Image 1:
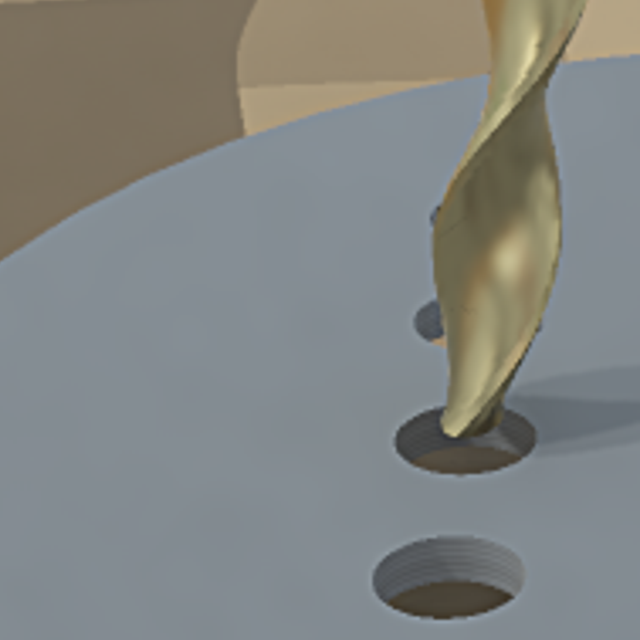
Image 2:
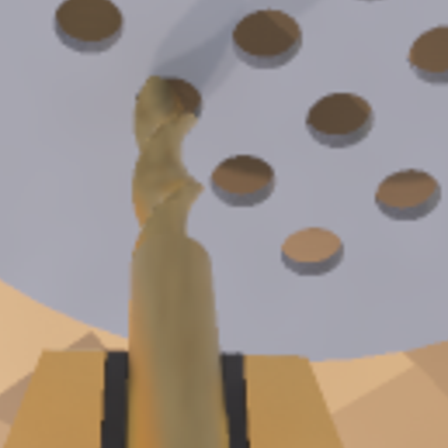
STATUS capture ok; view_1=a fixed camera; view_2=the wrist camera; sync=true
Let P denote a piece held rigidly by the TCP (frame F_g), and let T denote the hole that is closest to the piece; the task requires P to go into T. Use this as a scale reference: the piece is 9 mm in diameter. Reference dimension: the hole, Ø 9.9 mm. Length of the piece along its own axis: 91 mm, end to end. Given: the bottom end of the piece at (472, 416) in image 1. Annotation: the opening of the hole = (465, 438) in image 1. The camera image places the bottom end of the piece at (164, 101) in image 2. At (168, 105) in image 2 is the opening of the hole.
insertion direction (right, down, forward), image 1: [0.00, 0.94, 0.35]

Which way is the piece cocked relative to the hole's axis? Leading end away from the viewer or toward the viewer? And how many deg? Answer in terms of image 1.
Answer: toward, 8 degrees

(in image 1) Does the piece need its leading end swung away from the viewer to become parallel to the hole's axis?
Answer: yes

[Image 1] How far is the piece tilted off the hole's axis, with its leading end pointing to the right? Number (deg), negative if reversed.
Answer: -9

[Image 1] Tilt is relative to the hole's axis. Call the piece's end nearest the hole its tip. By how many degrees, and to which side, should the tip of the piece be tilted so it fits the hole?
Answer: 9° to the right
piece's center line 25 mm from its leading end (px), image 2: (167, 171)
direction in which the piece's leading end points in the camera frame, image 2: [0.01, -0.35, 0.94]

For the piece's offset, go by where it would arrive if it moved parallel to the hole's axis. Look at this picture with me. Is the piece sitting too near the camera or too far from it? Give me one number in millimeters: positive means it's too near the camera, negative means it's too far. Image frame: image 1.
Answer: -1.4 mm

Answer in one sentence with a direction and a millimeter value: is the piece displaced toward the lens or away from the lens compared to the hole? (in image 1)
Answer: It is displaced 1.4 mm away from the lens.
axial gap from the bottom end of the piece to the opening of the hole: 0.9 mm
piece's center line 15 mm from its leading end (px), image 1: (500, 212)

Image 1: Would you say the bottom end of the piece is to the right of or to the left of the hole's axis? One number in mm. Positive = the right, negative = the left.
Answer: 0.5
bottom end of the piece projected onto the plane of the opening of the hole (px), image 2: (164, 97)
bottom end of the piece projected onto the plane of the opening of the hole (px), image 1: (473, 428)
